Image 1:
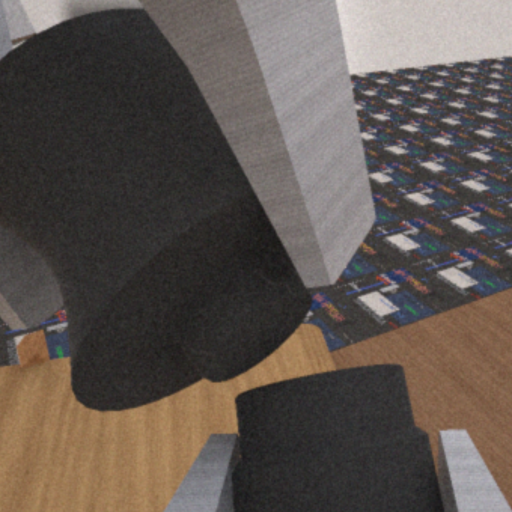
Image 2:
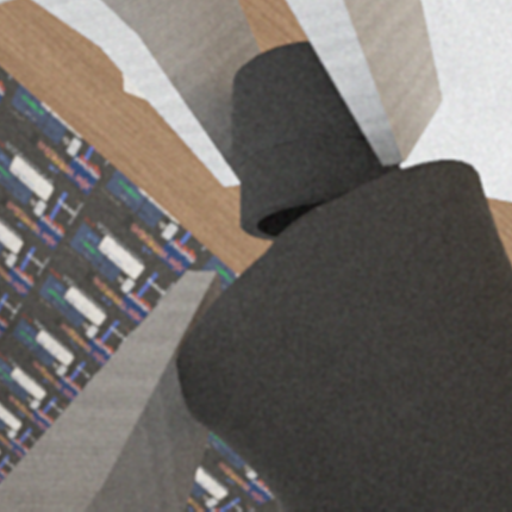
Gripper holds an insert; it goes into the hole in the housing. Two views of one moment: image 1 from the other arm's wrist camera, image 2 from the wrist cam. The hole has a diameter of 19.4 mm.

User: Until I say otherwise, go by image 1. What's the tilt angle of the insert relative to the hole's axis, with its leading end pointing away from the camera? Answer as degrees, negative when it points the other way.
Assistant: -10.6

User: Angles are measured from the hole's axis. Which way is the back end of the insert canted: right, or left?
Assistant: It's canted left.

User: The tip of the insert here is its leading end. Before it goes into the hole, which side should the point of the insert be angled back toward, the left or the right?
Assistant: It should be angled back toward the left.

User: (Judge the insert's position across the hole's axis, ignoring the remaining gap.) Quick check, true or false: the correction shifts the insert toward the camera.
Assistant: False

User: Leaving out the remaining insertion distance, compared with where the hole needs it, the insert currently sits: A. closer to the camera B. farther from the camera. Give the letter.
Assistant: A

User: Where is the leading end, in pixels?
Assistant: (262, 337)

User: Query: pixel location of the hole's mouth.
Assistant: (320, 381)

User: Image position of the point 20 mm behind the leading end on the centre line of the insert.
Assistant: (181, 233)

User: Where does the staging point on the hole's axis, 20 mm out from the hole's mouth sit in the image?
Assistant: (299, 248)

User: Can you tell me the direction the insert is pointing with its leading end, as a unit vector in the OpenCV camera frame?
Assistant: [0.64, 0.64, -0.42]

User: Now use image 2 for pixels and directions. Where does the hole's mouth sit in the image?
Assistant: (324, 221)

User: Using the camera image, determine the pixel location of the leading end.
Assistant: (315, 242)

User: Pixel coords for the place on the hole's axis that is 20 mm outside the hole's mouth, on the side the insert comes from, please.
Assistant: (329, 370)

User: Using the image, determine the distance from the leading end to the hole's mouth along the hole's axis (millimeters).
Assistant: 5.9

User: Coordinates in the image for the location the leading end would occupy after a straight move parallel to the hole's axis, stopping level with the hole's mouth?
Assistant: (313, 197)

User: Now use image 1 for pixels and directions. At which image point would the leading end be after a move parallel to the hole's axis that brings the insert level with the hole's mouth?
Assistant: (267, 383)

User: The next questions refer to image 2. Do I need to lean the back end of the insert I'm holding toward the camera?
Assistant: No.

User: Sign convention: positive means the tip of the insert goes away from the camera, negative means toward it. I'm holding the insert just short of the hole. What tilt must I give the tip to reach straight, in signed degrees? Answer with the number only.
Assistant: -13.6
